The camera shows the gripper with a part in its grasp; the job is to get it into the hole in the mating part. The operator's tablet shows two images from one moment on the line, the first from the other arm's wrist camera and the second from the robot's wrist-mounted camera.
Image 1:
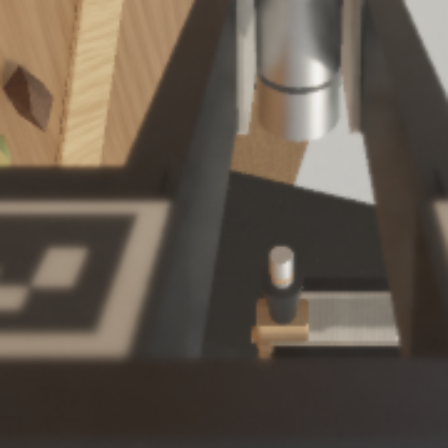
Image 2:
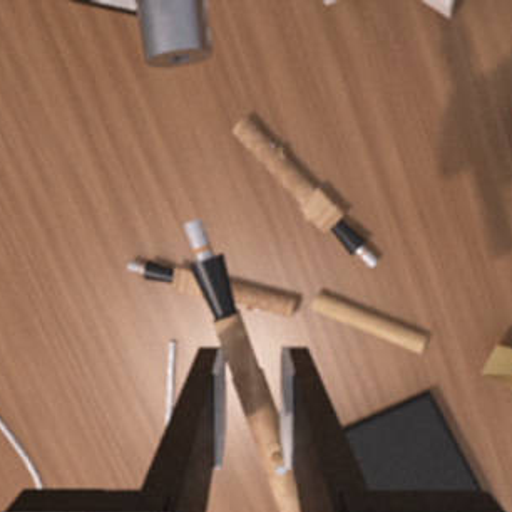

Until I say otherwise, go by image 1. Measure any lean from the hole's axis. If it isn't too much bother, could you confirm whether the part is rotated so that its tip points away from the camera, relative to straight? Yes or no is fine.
No
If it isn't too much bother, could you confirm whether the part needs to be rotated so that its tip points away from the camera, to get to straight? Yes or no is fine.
Yes
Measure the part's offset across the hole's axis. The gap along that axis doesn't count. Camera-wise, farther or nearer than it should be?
Nearer
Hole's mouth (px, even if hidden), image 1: (298, 114)
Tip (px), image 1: (281, 255)
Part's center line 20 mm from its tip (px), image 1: (282, 313)
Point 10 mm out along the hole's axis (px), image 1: (298, 164)
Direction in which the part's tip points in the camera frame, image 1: [0.00, -0.69, -0.72]
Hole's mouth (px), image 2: (178, 58)
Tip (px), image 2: (192, 221)
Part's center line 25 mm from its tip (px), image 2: (235, 341)
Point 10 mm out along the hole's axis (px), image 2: (187, 118)
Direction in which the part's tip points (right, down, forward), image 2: [-0.33, -0.91, -0.25]
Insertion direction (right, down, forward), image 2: [-0.13, -0.95, -0.27]
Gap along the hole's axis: 28 mm
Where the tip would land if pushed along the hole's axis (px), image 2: (168, 64)
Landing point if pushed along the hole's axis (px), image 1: (279, 123)
